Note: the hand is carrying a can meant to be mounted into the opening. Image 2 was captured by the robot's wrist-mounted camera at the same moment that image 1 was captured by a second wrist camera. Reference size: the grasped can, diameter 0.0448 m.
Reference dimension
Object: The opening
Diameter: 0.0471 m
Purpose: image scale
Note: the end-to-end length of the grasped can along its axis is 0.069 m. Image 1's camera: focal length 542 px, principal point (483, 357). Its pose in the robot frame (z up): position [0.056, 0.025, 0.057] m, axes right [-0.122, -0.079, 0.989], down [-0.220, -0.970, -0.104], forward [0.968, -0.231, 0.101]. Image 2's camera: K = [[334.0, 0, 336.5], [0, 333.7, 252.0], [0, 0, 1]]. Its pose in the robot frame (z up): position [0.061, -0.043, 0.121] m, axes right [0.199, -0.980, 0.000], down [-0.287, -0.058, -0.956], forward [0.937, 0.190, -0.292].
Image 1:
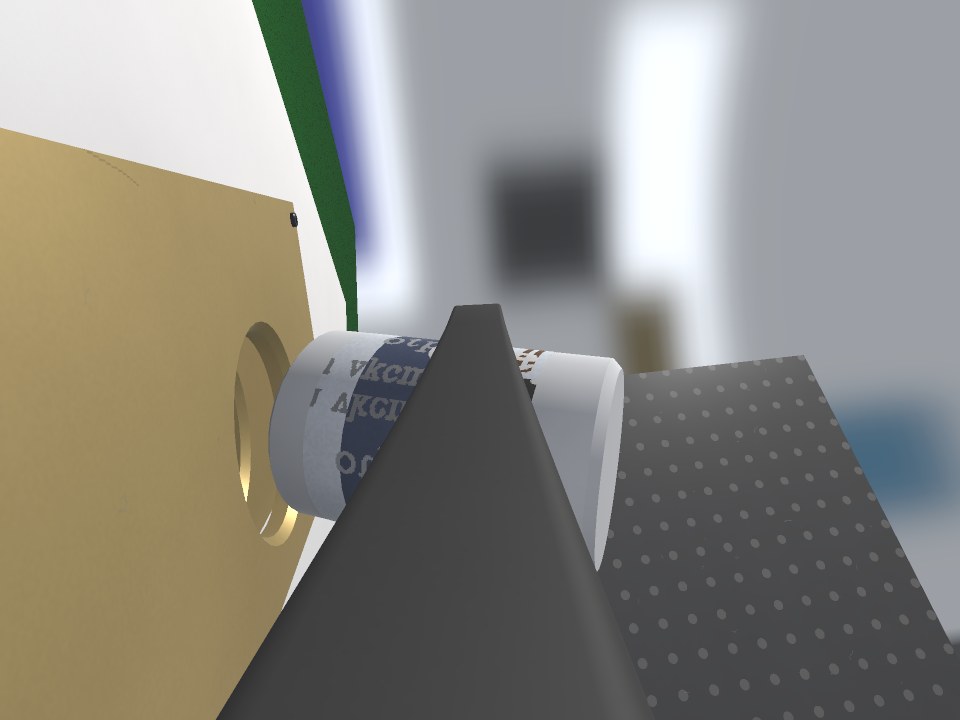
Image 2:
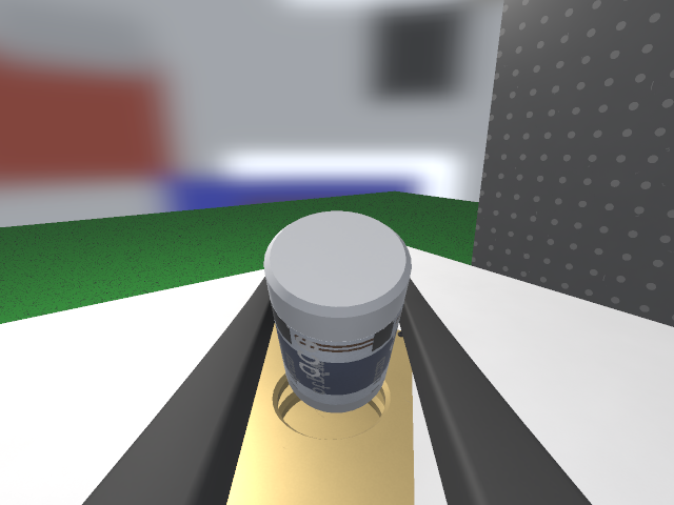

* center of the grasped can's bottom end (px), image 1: (326, 420)
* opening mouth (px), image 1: (274, 430)
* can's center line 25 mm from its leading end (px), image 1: (418, 435)
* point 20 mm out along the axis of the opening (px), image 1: (361, 420)
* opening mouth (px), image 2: (331, 391)
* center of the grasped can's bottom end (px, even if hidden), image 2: (336, 362)
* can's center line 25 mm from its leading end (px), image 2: (336, 331)
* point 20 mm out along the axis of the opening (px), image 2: (331, 351)
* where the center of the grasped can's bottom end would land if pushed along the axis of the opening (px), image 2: (336, 382)
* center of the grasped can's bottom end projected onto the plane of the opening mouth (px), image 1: (281, 425)

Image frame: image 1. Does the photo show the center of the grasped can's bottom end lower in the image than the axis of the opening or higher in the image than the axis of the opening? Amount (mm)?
1.2 mm higher

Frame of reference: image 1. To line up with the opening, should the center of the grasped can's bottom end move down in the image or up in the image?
down

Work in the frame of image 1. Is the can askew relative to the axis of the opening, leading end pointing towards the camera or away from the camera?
away

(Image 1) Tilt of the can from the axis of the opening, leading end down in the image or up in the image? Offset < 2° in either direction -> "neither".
up

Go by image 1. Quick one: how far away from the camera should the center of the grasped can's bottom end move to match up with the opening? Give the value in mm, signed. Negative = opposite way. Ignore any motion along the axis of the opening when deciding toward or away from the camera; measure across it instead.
-6.0

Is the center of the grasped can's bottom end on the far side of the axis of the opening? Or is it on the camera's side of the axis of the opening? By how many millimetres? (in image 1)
6.0 mm to the far side
